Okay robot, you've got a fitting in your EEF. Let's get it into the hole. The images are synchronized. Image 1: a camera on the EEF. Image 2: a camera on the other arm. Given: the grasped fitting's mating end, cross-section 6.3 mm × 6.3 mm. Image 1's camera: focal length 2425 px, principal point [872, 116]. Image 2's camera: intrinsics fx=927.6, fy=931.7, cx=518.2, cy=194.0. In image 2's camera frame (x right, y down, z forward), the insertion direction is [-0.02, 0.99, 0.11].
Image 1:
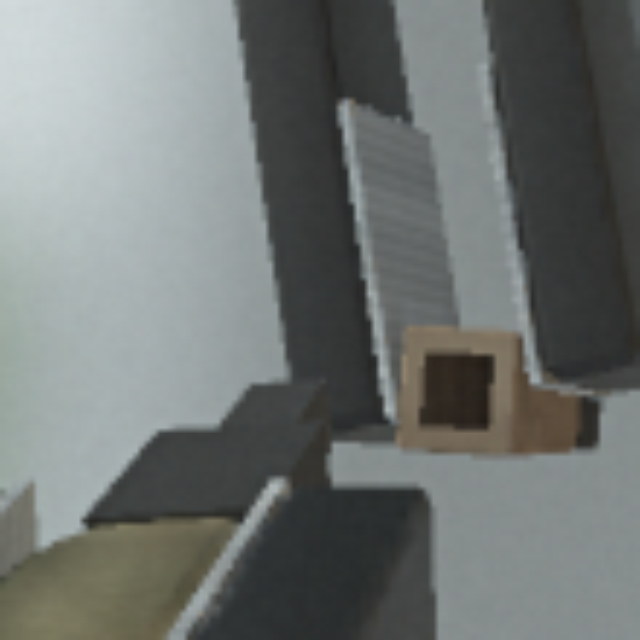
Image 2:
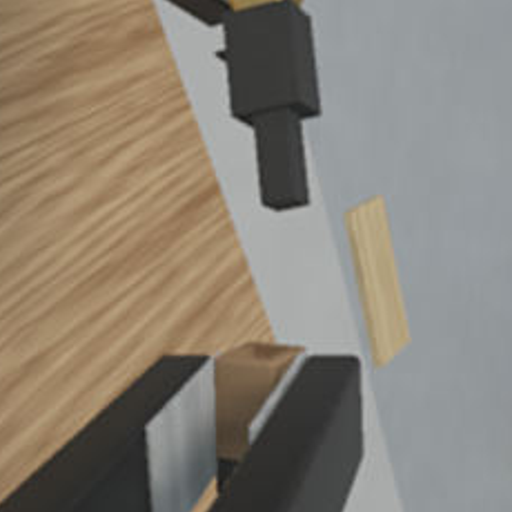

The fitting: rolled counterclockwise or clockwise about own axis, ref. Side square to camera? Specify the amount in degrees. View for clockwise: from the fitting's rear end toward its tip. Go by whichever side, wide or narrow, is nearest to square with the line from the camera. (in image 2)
Can't tell exactly from this view: somewhere between 47° clockwise and 19° clockwise. A closer look or another angle would help.
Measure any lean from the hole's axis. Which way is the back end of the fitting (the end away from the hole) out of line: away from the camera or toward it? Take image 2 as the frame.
Away from the camera
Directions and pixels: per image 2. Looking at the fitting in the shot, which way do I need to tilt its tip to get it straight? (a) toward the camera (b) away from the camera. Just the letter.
b
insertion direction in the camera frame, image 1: [0.23, 0.11, 0.97]
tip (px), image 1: [292, 416]
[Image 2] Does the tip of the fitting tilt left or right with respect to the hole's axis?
right
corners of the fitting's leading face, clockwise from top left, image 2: [260, 205], [294, 198], [310, 205], [277, 212]
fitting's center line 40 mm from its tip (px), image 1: [165, 600]
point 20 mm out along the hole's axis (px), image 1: [364, 391]
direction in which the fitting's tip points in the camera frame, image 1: [-0.02, -0.19, 0.98]
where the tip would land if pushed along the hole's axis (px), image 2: [287, 350]
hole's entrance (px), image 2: [261, 351]
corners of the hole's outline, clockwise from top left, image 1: [424, 350], [495, 354], [489, 431], [418, 426]
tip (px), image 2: [286, 205]
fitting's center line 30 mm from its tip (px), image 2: [270, 43]
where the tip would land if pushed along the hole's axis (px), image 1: [416, 412]
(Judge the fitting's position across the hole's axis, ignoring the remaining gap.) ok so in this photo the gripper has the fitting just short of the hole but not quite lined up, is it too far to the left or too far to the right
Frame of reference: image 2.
too far to the right
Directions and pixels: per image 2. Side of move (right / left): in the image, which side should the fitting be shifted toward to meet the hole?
Left
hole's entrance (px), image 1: [456, 390]
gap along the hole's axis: 25 mm
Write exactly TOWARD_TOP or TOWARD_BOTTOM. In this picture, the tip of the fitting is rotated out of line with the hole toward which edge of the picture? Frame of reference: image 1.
TOWARD_TOP
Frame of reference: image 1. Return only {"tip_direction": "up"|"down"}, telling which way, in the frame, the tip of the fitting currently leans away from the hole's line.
{"tip_direction": "up"}
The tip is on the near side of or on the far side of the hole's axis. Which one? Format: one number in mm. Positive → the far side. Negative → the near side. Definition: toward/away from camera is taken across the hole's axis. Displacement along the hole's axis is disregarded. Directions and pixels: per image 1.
4
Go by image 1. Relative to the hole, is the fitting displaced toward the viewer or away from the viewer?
Away from the viewer
